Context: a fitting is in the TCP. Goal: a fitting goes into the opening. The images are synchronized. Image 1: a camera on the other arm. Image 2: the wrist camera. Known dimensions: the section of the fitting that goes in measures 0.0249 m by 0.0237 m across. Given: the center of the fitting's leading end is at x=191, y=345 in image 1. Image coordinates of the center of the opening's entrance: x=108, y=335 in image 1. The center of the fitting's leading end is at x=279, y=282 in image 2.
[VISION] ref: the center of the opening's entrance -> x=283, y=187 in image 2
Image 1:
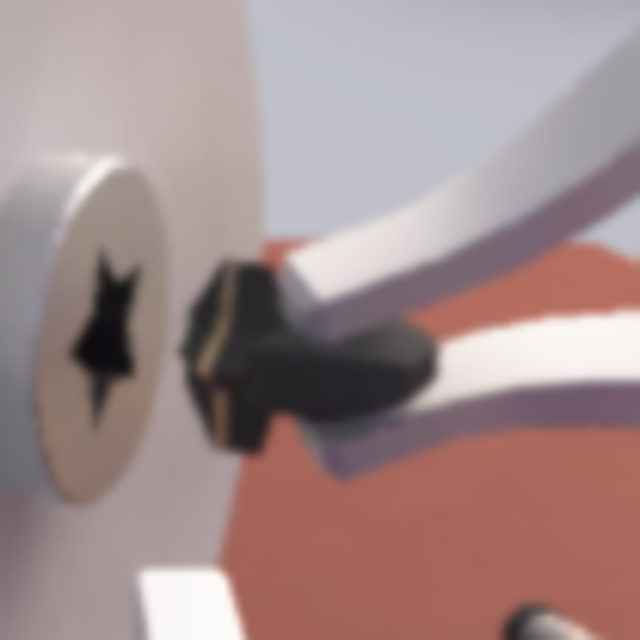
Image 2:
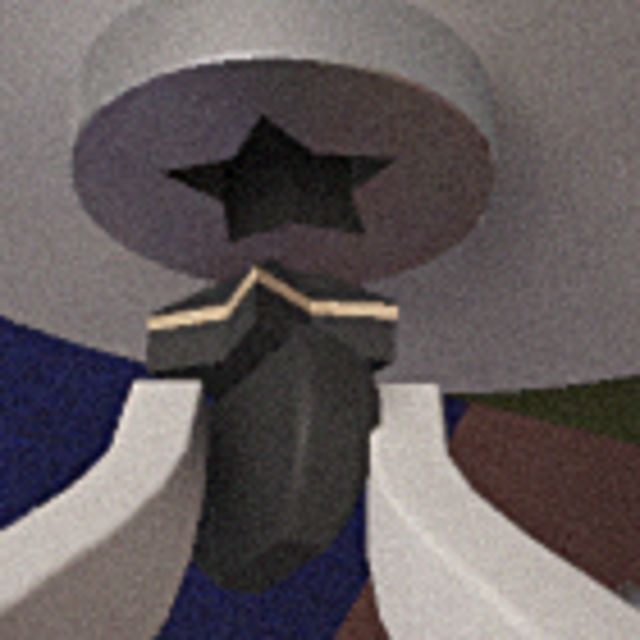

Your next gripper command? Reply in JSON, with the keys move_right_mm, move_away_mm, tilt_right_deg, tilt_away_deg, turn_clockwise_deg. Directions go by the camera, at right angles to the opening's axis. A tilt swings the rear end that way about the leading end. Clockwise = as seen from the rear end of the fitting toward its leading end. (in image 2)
{"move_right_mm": 0.0, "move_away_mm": 0.0, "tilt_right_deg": 0, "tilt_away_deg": 0, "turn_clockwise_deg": 0}
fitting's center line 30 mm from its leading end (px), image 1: x=416, y=373
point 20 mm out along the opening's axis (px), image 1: x=250, y=352
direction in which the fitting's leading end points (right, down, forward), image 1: [-0.90, -0.15, 0.40]
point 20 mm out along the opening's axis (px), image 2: x=277, y=353
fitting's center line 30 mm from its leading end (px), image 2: x=271, y=556
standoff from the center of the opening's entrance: 11.8 mm
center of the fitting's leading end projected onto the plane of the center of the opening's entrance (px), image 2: x=283, y=186
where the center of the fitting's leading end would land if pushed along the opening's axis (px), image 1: x=108, y=335
